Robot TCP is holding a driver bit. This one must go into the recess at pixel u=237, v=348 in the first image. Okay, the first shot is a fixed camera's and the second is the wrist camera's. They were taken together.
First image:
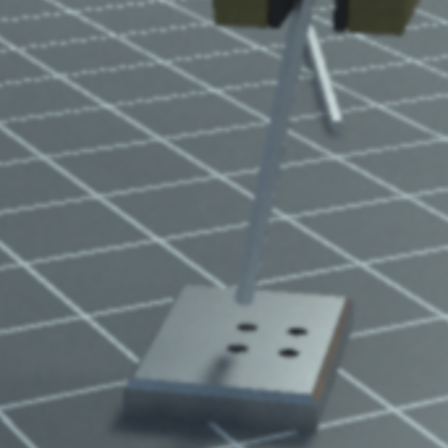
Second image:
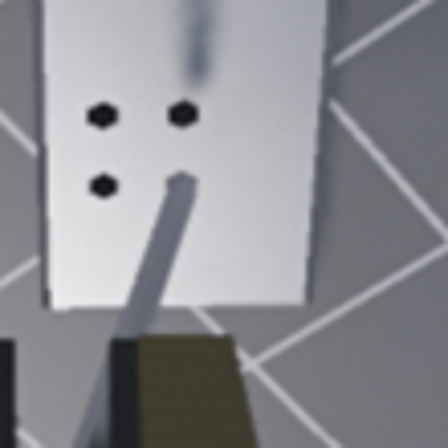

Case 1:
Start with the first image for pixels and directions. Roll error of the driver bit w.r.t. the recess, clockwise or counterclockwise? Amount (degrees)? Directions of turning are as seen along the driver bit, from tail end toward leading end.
Unclear from this view: probably between 27 degrees clockwise and 9 degrees counterclockwise. A closer look or another angle would help.
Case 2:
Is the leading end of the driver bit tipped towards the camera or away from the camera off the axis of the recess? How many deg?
14 degrees away
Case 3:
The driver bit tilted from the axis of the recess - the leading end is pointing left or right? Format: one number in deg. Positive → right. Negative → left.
-8
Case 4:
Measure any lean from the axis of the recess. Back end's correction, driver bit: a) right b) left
b
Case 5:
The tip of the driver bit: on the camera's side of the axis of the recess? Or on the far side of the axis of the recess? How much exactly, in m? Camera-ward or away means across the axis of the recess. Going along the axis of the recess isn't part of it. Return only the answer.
0.0038 m to the far side
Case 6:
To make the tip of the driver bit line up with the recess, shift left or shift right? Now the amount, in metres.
0.0008 m left
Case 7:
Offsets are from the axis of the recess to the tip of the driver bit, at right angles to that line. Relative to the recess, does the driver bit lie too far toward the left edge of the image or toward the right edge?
It lies too far toward the right edge.
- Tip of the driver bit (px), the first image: (243, 301)
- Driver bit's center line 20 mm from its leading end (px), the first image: (265, 191)
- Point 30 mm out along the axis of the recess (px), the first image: (241, 158)
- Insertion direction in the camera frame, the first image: [0.01, 0.89, 0.45]
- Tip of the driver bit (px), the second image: (184, 185)
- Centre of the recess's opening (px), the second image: (183, 114)
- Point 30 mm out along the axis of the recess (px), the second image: (198, 309)
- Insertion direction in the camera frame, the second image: [0.00, -0.68, 0.73]
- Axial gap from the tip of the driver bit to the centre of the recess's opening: 0.0063 m
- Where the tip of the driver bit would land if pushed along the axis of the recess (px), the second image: (181, 147)
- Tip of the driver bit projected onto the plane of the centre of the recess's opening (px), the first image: (242, 338)
